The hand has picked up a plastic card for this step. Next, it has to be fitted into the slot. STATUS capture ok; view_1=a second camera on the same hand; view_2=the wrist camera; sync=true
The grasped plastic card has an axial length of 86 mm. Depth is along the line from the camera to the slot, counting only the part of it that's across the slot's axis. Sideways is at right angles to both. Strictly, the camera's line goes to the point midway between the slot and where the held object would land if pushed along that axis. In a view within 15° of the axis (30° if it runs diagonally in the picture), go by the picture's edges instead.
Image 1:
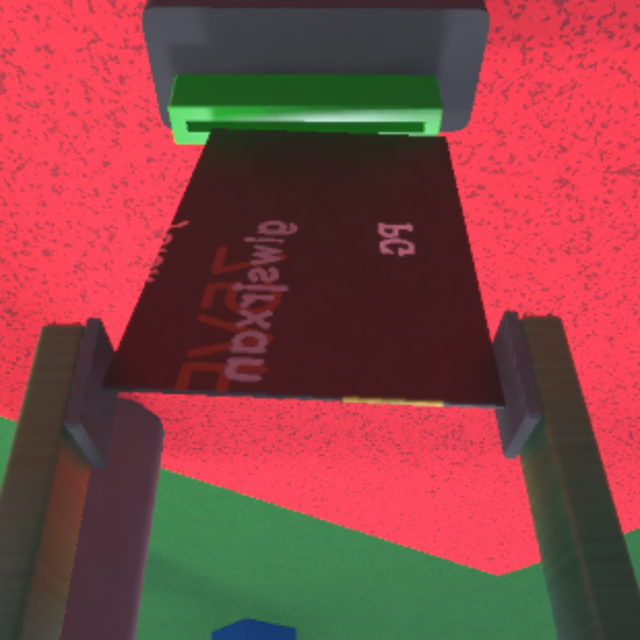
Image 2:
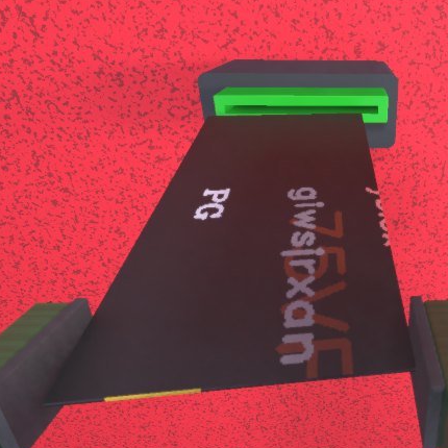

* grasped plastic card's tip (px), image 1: [328, 133]
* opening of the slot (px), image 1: [306, 126]
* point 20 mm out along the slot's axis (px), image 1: [306, 181]
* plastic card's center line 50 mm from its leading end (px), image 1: [316, 251]
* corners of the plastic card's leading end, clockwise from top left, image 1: [217, 127], [440, 135], [439, 139], [218, 131]
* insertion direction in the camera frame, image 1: [-0.01, -0.79, 0.61]
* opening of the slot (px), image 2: [302, 109]
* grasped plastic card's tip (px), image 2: [286, 115]
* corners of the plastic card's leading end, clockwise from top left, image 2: [212, 115], [357, 112], [357, 114], [212, 117]
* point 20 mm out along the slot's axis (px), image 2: [294, 126]
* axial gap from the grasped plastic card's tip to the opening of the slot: 3.9 mm
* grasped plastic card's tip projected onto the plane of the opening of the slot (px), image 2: [288, 112]
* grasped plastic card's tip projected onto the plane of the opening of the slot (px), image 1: [328, 123]
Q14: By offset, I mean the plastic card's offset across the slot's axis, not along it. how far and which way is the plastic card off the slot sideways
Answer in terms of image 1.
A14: 5.1 mm right
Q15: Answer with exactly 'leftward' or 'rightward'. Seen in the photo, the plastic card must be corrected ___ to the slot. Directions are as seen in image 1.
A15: leftward
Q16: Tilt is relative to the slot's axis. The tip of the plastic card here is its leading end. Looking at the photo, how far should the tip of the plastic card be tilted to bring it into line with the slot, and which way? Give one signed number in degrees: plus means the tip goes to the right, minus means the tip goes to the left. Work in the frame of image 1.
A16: -3°
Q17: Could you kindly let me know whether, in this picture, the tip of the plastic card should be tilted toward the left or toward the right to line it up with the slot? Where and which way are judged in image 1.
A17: The tip should be tilted toward the left.
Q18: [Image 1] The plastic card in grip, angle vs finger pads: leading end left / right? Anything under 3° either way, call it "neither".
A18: right
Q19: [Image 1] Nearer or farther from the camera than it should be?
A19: nearer
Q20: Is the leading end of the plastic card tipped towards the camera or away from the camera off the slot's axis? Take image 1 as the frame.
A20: away
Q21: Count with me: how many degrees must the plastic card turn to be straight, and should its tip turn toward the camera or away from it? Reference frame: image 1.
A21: 12 degrees, toward the camera.
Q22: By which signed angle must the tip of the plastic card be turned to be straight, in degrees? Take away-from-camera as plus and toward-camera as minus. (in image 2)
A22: +9°
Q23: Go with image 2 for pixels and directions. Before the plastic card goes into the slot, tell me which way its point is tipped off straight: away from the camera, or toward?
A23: Toward
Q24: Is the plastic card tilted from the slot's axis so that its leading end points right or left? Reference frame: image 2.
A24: left
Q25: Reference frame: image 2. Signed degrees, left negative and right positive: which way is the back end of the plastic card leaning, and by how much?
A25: +9°
